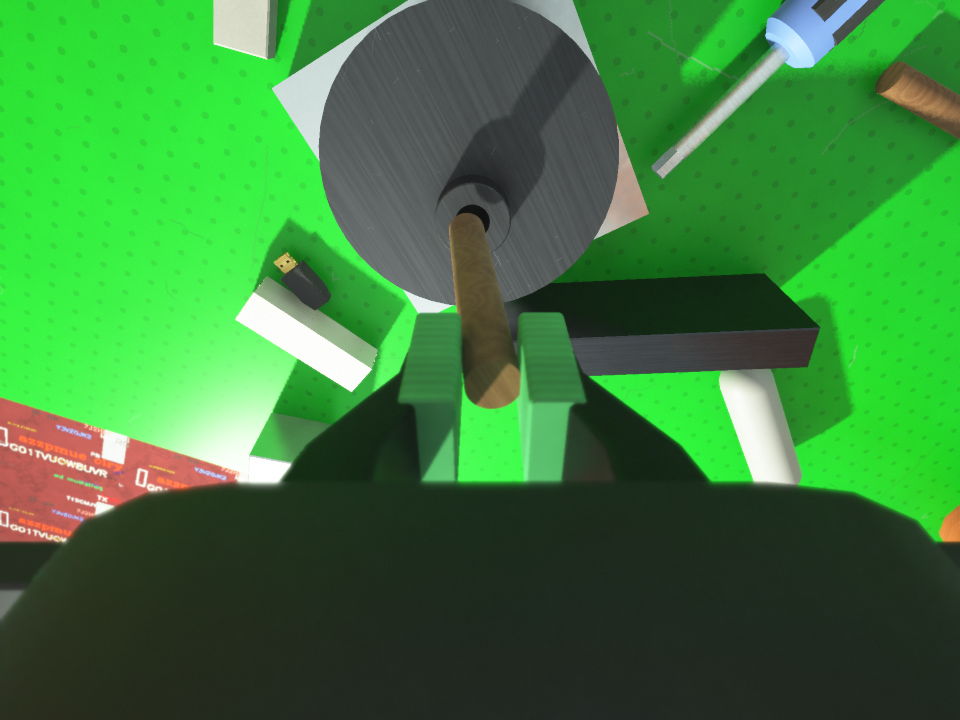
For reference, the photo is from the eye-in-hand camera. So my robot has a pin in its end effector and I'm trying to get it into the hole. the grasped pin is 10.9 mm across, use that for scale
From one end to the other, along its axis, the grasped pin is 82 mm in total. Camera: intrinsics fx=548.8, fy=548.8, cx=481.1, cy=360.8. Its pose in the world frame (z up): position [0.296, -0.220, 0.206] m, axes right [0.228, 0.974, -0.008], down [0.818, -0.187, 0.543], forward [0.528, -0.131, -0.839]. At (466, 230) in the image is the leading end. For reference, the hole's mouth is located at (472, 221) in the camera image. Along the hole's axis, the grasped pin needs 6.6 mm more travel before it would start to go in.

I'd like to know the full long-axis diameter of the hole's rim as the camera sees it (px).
35

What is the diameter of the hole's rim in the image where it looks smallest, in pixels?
34

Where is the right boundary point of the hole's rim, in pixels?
(489, 223)

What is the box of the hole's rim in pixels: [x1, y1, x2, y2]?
[455, 204, 489, 238]

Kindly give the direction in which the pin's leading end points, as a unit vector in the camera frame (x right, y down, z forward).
[-0.08, -0.54, 0.83]

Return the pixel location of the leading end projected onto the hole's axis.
(472, 229)

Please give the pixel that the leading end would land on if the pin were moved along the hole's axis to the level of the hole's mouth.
(467, 223)

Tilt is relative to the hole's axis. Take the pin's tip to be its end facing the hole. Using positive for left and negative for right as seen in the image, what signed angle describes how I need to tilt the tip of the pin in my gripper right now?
-5°

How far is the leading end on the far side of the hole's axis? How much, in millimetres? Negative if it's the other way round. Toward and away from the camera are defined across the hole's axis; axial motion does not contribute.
0.6

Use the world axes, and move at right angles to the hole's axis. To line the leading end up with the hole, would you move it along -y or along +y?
+y

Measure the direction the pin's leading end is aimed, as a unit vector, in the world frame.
[-0.02, -0.09, -1.00]

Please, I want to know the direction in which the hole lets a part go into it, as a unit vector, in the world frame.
[0.00, 0.00, -1.00]
